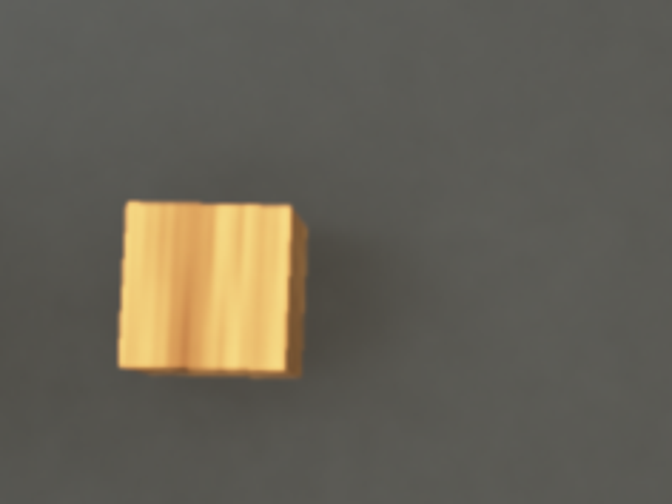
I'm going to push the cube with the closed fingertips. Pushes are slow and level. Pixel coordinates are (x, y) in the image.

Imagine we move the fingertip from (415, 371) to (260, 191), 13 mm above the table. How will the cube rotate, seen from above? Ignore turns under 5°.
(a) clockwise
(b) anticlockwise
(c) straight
b
